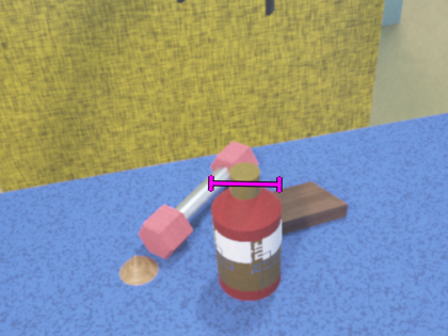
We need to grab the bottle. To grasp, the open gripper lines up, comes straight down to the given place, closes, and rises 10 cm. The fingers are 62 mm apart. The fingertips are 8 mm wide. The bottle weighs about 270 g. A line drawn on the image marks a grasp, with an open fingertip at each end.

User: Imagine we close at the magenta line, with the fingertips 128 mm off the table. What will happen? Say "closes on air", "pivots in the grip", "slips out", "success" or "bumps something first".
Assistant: success
